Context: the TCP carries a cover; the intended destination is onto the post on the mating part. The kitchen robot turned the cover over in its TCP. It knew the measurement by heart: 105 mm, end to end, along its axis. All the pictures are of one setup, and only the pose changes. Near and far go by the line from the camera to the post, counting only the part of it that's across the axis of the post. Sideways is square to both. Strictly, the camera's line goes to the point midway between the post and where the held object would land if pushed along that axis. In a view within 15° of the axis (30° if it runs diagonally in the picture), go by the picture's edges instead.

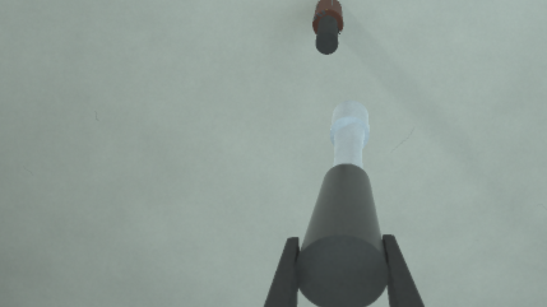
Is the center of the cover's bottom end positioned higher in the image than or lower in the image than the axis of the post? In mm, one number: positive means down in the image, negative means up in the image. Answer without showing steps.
27.5
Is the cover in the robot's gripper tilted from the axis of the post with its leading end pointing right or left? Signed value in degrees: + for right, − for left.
3
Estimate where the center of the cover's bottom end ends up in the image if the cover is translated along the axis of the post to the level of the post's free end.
(350, 115)
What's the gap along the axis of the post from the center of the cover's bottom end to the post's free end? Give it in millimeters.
Unclear when looking along the axis: roughly 0 to 18 mm. A side view would help.

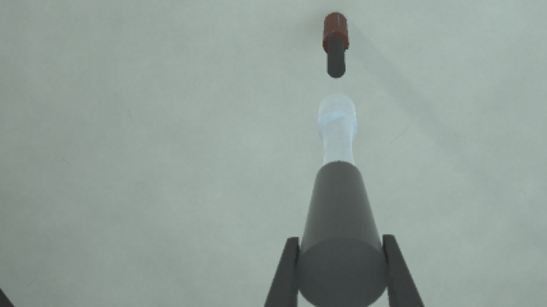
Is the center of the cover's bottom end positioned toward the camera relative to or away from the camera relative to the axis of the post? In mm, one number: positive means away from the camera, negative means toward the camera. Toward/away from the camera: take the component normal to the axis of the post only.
2.4
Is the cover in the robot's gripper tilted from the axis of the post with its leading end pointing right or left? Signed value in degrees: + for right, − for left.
0
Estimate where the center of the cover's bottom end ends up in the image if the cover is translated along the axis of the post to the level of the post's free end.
(336, 74)
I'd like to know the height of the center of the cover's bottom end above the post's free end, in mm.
44.6 mm

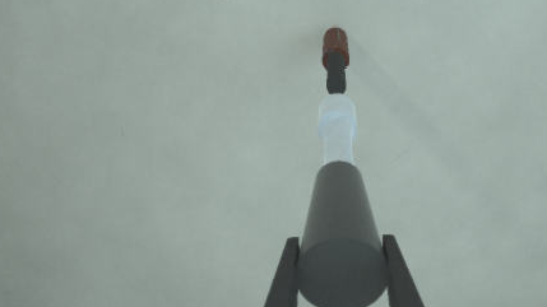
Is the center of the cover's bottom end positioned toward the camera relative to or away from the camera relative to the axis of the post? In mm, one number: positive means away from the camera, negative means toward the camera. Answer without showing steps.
0.0
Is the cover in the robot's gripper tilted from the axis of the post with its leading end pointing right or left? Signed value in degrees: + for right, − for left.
0
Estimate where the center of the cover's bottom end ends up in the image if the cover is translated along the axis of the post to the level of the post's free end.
(336, 86)
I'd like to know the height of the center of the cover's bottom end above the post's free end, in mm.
29.9 mm

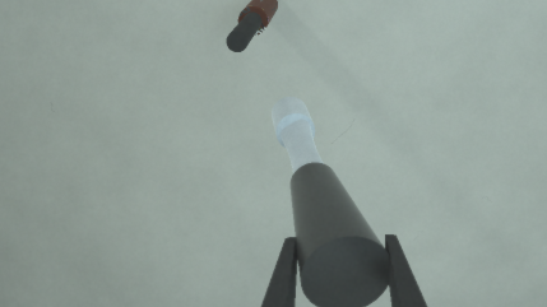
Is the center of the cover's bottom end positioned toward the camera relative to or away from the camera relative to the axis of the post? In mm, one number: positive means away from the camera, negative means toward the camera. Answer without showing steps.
14.3
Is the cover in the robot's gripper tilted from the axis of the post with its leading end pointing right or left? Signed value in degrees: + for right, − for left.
-9
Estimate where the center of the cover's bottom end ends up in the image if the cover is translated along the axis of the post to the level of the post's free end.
(291, 104)
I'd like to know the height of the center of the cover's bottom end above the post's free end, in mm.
10.3 mm

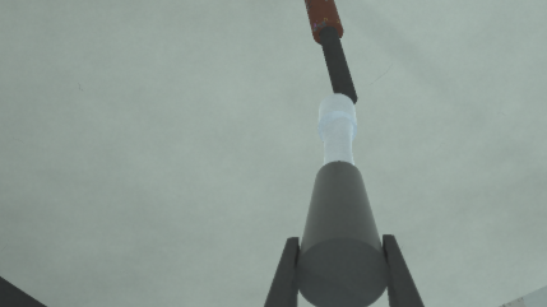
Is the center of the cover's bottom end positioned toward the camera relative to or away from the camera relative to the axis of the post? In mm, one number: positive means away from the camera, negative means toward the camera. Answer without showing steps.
-1.6
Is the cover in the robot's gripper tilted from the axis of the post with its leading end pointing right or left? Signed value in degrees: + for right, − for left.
4
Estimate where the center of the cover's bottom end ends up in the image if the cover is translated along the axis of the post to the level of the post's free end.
(334, 99)
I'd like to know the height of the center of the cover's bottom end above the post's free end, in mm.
5.9 mm

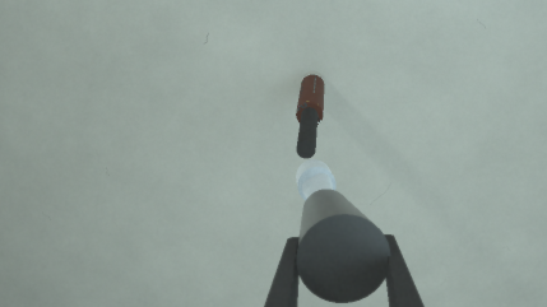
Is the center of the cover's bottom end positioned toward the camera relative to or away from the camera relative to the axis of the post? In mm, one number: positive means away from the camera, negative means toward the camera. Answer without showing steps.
-2.1
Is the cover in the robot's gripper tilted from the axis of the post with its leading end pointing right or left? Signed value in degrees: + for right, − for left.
-4
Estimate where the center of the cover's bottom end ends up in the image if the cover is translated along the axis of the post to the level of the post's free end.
(315, 146)
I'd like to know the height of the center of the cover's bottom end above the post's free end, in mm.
30.0 mm

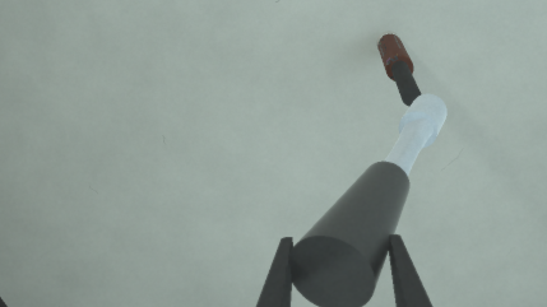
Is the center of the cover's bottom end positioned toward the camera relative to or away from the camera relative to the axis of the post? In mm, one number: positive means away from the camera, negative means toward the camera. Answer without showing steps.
-2.2
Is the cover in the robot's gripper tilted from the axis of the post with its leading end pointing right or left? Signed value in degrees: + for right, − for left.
18
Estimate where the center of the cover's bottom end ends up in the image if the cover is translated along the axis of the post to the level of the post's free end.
(418, 88)
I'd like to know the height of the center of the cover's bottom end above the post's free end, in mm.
27.9 mm

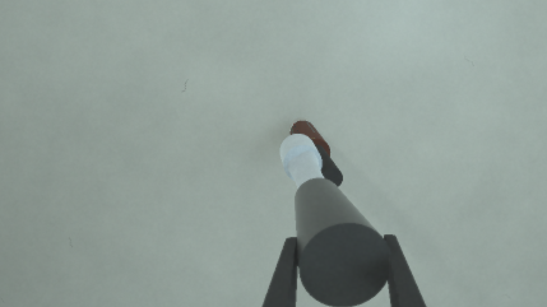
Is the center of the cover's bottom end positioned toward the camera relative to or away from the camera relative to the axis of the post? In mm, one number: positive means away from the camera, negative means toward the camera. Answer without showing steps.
-16.7
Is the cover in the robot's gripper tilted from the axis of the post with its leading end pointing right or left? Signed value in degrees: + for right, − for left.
1
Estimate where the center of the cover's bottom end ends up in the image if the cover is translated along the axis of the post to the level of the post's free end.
(297, 150)
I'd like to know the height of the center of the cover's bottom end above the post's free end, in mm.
1.2 mm
